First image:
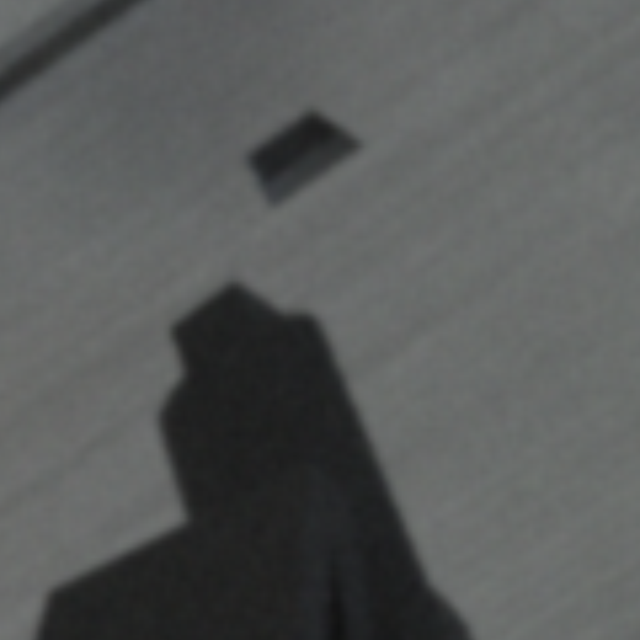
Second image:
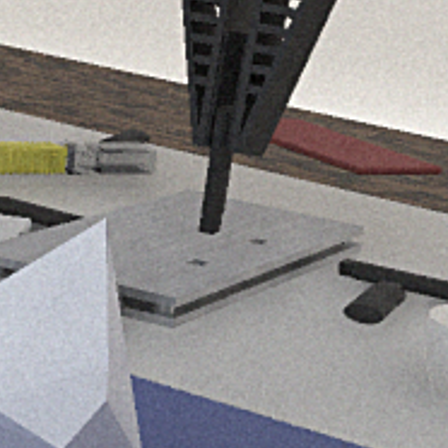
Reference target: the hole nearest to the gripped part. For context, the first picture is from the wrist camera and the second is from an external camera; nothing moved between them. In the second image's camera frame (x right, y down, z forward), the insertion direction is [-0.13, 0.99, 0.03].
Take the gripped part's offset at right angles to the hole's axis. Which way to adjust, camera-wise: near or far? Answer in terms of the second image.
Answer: Near.
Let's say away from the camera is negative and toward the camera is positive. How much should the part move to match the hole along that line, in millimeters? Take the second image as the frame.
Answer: +7.9 mm
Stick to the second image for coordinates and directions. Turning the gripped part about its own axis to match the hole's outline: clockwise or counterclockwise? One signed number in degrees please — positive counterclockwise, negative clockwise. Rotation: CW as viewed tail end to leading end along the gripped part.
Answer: +1
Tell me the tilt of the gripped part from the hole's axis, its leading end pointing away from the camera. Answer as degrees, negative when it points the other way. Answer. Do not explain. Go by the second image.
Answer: +5
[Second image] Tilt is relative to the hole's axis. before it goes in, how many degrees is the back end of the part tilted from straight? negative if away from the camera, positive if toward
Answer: +5°
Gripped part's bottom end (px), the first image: x=220, y=322
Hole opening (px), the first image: x=298, y=155
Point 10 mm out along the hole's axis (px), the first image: x=335, y=262
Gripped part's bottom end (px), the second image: x=209, y=231
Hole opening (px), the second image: x=198, y=262
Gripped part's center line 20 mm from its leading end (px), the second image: x=220, y=159
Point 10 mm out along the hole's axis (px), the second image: x=202, y=225
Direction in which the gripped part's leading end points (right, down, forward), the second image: [-0.15, 0.98, 0.12]
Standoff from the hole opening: 6.9 mm
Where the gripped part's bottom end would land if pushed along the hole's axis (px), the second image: x=206, y=257
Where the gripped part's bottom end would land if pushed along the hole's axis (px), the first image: x=199, y=247
